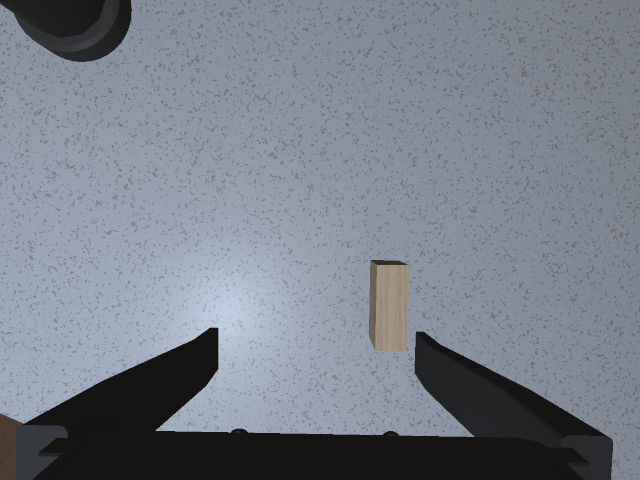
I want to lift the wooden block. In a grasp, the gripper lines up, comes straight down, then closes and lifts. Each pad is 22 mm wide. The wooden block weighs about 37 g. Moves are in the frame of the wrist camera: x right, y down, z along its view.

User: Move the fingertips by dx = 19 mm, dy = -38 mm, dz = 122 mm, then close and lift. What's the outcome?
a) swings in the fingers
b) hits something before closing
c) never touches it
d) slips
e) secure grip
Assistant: b

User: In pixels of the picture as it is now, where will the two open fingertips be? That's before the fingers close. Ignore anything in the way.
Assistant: [283, 258] and [395, 261]

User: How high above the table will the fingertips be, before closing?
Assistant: 12 mm

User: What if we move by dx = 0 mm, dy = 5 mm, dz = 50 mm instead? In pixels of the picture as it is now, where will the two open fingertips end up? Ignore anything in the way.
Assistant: [242, 331] and [392, 334]

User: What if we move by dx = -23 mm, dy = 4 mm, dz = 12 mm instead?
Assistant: [182, 347] and [365, 351]

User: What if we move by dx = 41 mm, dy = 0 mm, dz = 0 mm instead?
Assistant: [300, 348] and [496, 352]

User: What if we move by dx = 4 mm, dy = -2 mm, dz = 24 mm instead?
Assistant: [239, 331] and [410, 335]

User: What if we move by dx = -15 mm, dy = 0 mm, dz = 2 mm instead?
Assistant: [190, 347] and [383, 351]

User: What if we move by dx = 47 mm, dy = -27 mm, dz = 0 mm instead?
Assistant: [312, 294] and [509, 298]

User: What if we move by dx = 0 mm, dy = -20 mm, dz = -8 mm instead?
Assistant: [213, 311] and [419, 315]

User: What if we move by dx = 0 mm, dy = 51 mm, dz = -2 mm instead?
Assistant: [217, 454] and [416, 458]
